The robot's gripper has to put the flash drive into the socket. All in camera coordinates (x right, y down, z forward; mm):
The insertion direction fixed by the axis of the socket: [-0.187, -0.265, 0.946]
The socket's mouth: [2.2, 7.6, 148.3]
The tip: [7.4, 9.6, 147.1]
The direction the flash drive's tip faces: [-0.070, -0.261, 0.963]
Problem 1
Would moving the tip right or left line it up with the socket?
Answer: left

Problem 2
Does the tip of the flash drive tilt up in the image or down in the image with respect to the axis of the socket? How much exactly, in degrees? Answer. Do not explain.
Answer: 0°

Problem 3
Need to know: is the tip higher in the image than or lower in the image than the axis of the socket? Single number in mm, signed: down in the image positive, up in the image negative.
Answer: 1.6

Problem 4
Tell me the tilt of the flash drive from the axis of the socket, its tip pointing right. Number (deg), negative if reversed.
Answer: 7
